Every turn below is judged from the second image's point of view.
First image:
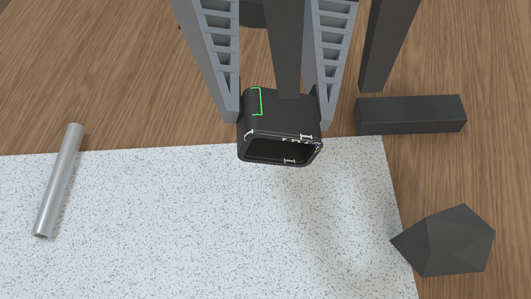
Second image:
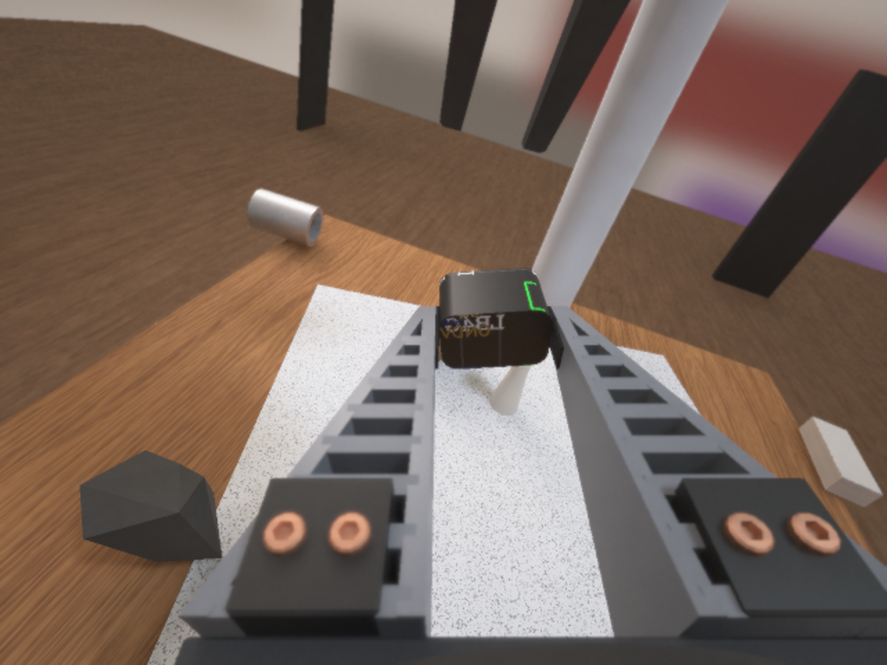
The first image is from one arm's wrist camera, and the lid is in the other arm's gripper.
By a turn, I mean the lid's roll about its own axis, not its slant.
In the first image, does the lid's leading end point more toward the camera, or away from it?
Toward

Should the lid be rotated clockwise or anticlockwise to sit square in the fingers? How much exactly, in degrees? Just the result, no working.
4° clockwise
